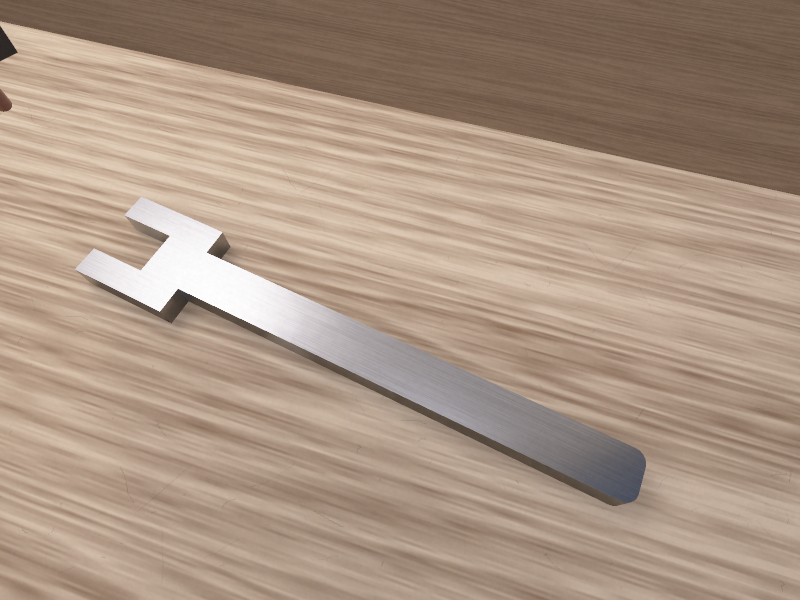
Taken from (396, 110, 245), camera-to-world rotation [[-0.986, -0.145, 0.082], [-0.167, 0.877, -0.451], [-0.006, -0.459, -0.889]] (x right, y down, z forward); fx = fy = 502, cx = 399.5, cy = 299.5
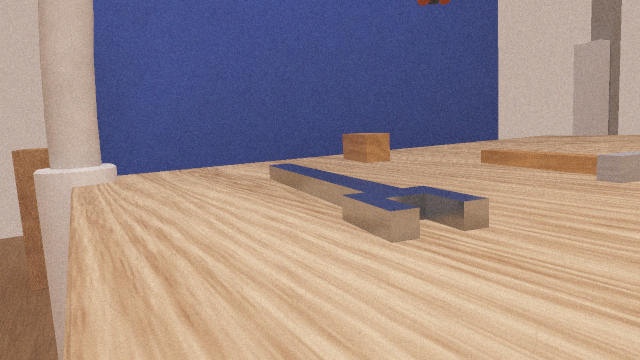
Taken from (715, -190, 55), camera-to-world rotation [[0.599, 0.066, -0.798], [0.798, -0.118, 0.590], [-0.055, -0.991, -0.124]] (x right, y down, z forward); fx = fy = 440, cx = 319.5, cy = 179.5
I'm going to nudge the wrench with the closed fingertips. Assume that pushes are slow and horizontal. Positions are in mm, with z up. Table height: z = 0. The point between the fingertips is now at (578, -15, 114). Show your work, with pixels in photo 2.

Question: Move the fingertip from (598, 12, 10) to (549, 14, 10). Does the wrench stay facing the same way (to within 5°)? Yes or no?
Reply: Center of mass: (334, 187)
Path: (509, 206) to (433, 196)
Looking along the push, its line passes 2 mm right of the center of mass.
That leaves almost no lever to turn it.
Answer: Yes
